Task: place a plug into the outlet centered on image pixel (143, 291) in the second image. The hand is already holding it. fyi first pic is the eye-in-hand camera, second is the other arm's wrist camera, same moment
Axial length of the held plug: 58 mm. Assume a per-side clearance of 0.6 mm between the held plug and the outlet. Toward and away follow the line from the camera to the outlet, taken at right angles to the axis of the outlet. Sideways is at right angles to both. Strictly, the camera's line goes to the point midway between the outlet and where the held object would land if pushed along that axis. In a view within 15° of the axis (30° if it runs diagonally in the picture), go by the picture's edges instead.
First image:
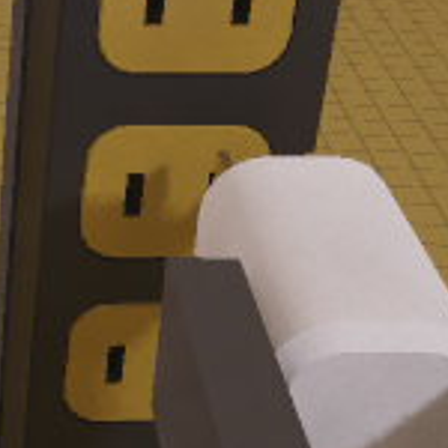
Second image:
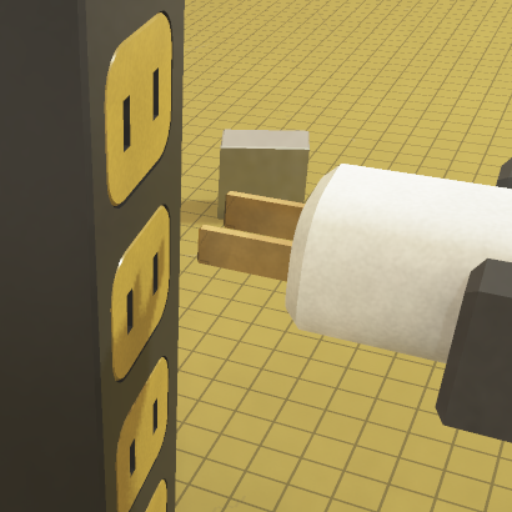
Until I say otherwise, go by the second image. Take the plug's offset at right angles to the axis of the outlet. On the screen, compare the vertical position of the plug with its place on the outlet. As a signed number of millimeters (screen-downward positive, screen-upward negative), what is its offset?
-12.5 mm
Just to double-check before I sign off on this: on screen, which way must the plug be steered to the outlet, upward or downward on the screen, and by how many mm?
Downward, 12.5 mm
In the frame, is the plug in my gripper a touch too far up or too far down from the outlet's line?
up
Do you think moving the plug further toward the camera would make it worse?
No
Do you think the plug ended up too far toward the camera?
No
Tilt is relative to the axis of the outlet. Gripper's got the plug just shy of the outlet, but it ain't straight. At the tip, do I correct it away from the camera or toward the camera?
Toward
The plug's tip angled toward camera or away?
away
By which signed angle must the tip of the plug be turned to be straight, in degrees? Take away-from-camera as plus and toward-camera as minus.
-3°
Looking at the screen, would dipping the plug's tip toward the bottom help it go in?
Yes
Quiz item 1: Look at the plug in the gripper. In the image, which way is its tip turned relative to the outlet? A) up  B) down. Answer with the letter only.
A
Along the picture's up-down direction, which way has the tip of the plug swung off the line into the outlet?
Upward
